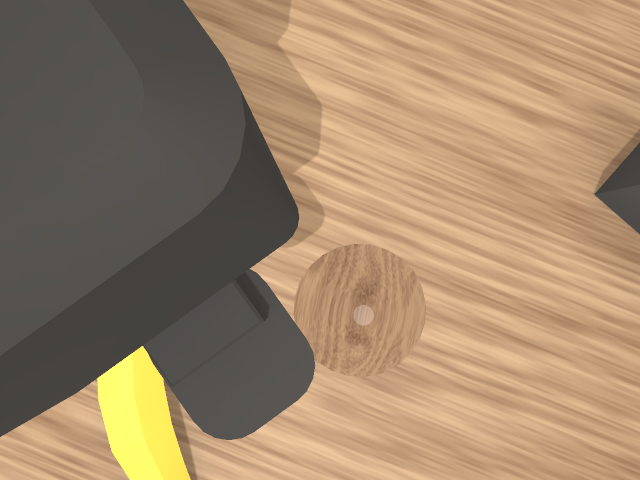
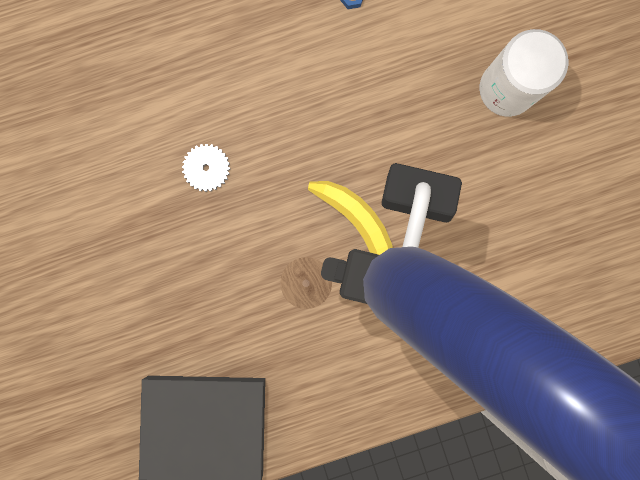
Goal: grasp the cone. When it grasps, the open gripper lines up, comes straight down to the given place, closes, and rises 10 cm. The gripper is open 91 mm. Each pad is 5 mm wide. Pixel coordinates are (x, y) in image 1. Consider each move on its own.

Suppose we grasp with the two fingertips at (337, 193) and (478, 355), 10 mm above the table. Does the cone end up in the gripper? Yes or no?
No

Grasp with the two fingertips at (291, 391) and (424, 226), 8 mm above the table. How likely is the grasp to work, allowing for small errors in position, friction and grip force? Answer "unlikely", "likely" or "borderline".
unlikely
